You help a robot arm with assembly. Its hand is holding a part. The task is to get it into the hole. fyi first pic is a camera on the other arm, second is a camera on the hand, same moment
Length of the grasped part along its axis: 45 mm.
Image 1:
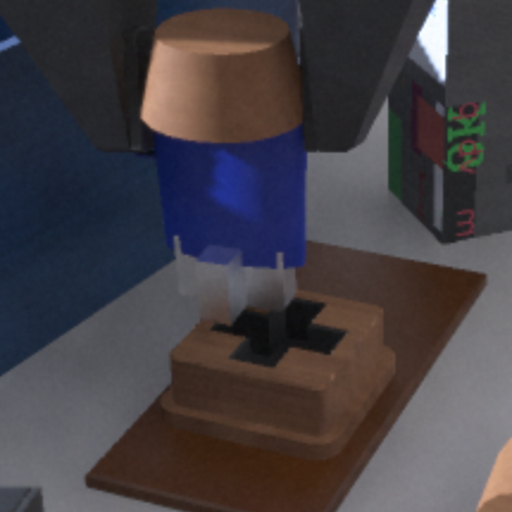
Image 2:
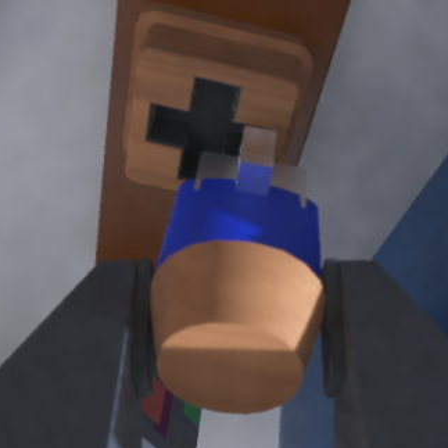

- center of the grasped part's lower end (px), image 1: (237, 296)
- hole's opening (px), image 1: (278, 330)
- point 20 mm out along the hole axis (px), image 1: (274, 218)
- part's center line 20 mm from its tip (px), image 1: (231, 184)
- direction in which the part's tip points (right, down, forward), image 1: [-0.01, 0.86, 0.51]
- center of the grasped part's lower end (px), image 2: (252, 171)
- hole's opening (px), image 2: (207, 135)
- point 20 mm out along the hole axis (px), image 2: (193, 208)
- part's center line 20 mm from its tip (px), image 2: (243, 247)
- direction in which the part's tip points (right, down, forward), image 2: [0.08, -0.73, 0.68]
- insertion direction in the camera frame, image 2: [0.08, -0.73, 0.68]
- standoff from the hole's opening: 2.6 mm
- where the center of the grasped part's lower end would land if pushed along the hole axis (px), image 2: (252, 162)
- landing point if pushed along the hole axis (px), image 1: (238, 309)

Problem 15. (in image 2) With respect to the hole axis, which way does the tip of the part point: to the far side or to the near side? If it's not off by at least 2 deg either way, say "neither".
neither

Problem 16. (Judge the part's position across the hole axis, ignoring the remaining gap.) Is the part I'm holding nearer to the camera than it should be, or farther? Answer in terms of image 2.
It's farther than it should be.

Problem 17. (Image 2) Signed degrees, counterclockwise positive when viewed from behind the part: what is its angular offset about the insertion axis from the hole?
+3

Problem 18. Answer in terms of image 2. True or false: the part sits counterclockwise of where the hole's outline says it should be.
True.

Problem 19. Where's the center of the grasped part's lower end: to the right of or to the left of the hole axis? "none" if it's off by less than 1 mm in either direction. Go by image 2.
right

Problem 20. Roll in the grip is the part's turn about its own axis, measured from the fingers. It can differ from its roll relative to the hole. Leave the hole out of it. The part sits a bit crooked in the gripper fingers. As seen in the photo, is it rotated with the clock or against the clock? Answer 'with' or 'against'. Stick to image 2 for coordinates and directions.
with

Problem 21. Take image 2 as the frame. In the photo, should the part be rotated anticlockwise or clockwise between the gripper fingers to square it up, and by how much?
It should be rotated 8° anticlockwise between the fingers.
